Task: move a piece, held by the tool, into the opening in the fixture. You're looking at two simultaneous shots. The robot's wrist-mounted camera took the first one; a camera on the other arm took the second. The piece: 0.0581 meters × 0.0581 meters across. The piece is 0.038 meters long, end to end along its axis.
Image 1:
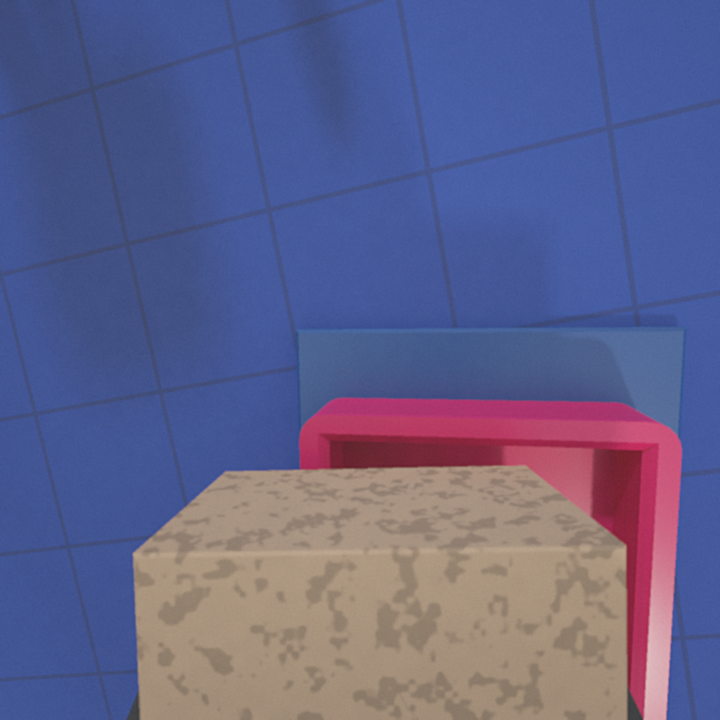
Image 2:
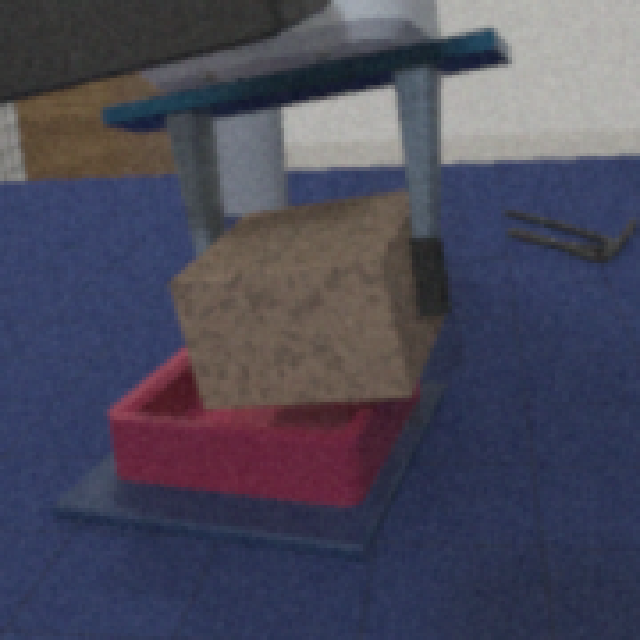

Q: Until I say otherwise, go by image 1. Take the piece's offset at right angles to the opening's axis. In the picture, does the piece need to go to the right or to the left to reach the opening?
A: It needs to go to the right.

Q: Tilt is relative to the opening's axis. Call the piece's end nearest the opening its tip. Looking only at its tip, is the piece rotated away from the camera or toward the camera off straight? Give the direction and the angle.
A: Away from the camera, 5°

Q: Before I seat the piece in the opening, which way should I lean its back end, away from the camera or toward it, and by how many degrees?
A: Away from the camera, by 5 degrees.

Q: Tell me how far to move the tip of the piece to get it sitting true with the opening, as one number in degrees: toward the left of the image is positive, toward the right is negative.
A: -8°

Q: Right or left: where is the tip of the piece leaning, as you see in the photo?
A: left

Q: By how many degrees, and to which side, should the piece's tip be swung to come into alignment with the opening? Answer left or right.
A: 8 degrees, right

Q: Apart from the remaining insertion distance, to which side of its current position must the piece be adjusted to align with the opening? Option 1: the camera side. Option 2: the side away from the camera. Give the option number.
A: 1
